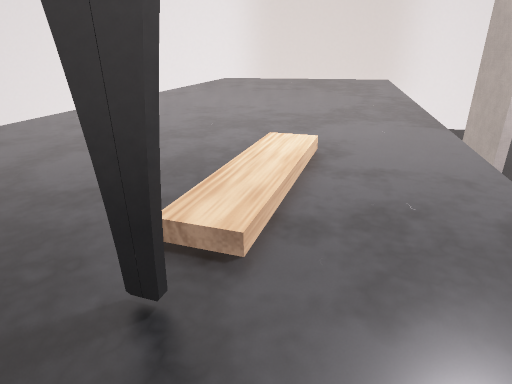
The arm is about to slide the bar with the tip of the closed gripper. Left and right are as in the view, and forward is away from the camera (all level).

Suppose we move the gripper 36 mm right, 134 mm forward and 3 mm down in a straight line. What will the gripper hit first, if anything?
The bar
